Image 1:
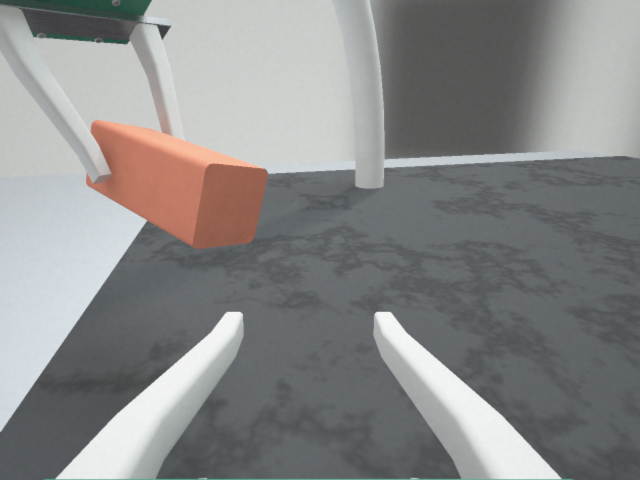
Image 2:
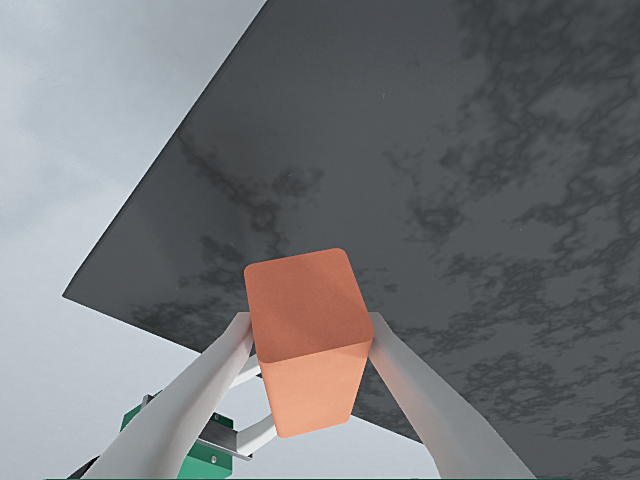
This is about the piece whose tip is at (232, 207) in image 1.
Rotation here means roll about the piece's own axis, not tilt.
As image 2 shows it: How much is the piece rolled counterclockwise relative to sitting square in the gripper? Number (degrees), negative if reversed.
13
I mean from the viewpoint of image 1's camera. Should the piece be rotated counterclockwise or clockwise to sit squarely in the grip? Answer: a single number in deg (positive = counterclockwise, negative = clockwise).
13
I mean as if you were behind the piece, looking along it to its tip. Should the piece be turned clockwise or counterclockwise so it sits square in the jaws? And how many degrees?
clockwise, 13°
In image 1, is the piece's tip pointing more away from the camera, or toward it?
toward
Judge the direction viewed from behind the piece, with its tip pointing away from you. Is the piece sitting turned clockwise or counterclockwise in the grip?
counterclockwise
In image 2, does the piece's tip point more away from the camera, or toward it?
away
